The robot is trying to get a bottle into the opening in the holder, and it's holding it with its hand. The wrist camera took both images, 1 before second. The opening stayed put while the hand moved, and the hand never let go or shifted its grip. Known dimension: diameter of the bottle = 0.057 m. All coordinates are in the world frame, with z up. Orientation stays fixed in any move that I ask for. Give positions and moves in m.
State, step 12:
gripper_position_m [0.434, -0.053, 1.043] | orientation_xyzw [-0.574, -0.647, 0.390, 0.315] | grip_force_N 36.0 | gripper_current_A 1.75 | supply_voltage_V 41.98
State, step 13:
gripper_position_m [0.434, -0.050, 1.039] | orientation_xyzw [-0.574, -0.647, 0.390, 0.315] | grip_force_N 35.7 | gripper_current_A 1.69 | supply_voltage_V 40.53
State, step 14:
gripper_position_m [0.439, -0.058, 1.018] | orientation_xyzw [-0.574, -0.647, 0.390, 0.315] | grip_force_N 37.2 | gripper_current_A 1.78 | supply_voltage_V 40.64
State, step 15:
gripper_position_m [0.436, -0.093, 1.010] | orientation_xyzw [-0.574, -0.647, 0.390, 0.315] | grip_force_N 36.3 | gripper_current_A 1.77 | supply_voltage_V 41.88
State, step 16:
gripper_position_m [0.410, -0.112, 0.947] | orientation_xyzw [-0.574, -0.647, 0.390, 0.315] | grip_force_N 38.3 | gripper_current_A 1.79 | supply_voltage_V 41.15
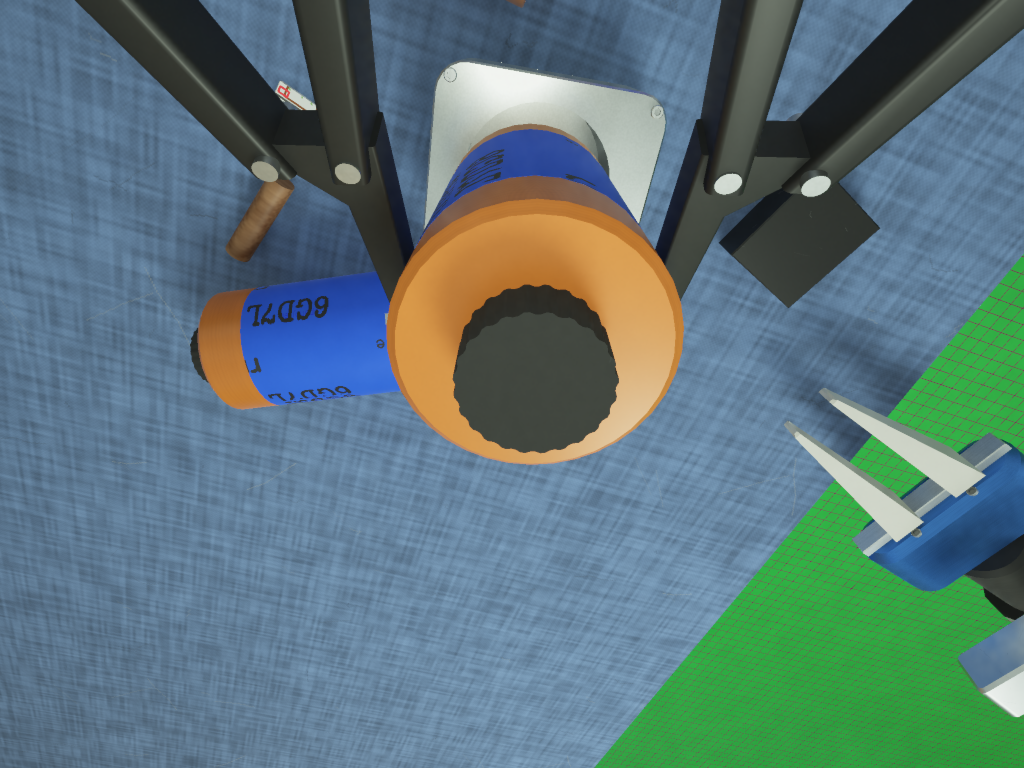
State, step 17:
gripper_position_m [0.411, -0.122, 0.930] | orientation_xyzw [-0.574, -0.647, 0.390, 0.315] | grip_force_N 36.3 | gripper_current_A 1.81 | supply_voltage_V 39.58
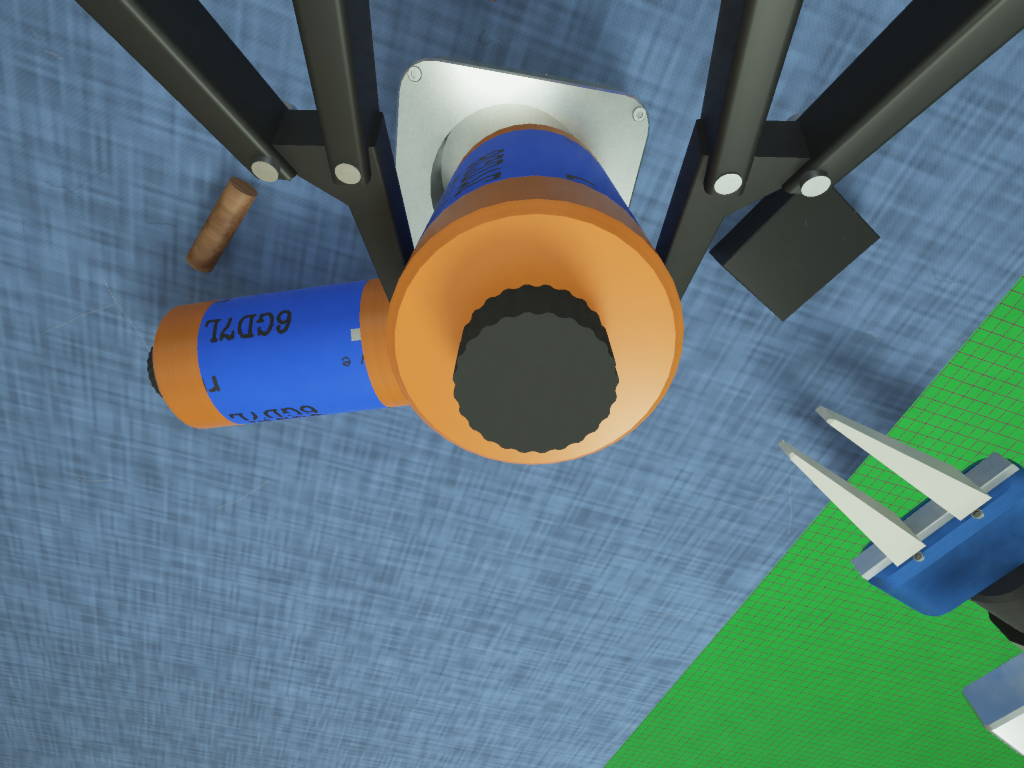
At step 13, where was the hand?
[0.434, -0.050, 1.039]

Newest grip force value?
36.3 N

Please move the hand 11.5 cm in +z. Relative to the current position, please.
[0.000, 0.000, 0.115]
